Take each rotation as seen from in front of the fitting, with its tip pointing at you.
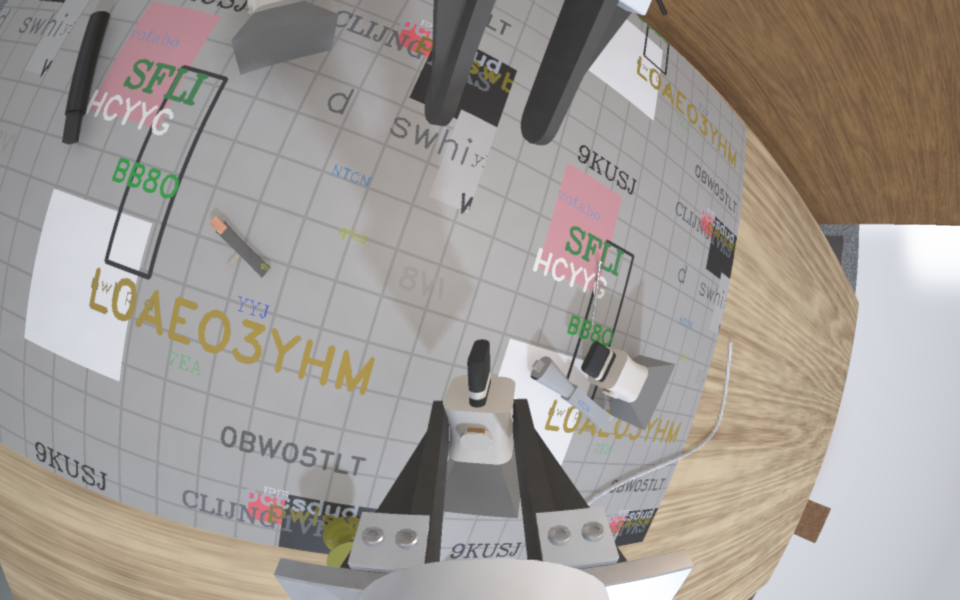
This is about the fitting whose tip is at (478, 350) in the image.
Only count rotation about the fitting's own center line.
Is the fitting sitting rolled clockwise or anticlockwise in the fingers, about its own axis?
Clockwise
